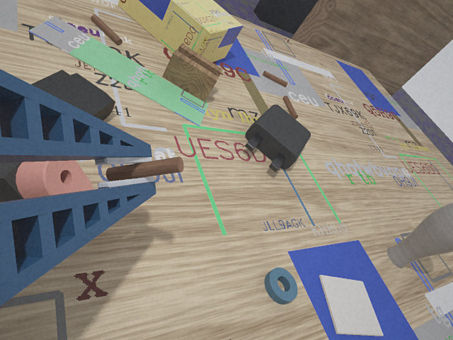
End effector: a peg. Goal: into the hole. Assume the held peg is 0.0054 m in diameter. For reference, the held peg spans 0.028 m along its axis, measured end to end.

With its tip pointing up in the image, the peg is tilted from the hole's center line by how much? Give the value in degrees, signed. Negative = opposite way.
-1

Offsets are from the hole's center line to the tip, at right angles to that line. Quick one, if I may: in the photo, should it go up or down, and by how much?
Up, 1.2 mm

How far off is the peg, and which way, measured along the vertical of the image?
1.2 mm toward the bottom

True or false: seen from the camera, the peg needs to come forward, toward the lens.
True

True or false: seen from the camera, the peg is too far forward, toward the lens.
False
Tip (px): (110, 174)
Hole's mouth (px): (66, 177)
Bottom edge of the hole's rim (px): (67, 184)
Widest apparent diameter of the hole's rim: 15 px
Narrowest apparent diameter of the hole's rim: 11 px
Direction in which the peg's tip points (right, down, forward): [-0.94, 0.13, 0.31]
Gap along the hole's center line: 19.1 mm
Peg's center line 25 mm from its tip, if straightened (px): (171, 167)
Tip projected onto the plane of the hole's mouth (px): (69, 179)
